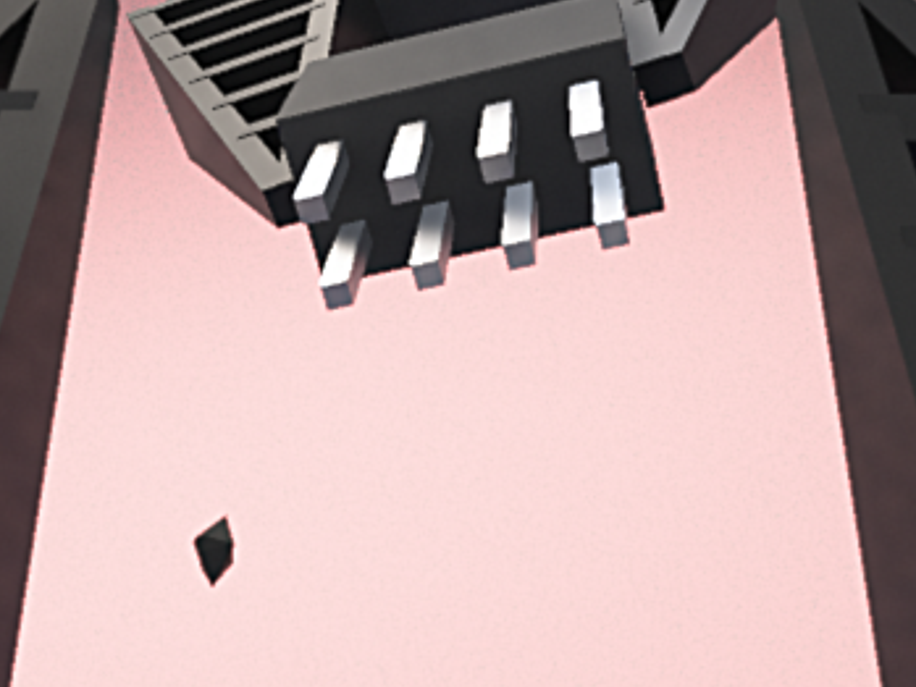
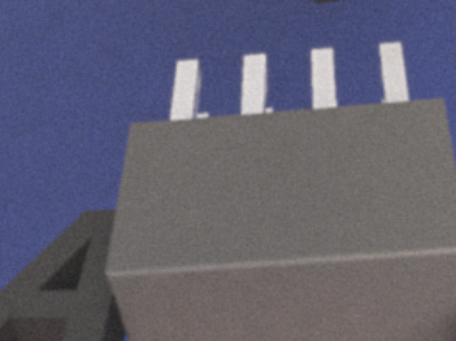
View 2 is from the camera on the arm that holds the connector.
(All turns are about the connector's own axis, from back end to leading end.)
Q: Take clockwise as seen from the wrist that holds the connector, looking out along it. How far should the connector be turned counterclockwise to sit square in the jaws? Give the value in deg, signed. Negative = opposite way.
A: -6

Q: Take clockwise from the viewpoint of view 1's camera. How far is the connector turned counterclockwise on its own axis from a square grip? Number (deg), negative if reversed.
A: -6

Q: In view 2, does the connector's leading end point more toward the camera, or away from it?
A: away

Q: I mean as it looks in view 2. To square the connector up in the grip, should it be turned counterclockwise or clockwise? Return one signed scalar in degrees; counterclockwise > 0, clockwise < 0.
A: -6

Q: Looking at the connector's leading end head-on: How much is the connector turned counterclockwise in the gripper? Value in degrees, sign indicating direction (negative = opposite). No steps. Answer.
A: -6
